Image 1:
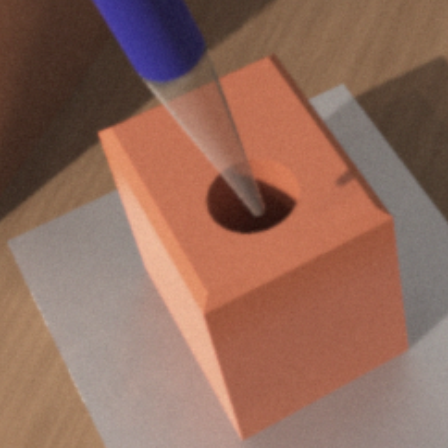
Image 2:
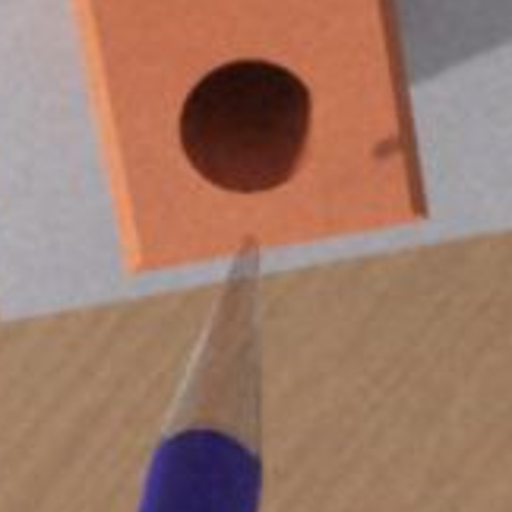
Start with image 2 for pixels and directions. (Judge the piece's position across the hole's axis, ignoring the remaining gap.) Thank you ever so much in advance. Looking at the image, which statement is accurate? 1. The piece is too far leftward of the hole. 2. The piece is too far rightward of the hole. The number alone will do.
1

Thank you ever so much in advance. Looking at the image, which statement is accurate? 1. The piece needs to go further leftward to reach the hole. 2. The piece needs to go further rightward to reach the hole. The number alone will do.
2

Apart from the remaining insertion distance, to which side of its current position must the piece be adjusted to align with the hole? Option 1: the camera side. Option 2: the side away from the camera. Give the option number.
1

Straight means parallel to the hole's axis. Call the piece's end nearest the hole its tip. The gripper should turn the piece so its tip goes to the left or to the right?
So the tip goes to the left.

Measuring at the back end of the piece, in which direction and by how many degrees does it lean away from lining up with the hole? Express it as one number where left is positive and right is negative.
+9.8°

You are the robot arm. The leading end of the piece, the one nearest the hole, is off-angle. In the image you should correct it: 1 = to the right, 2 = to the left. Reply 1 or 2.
2

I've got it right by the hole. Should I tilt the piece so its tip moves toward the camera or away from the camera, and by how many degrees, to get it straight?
Tip away from the camera, 2.4°

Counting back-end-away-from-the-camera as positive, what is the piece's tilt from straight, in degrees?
2.4 degrees

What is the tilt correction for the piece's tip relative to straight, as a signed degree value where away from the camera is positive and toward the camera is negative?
+2.4°
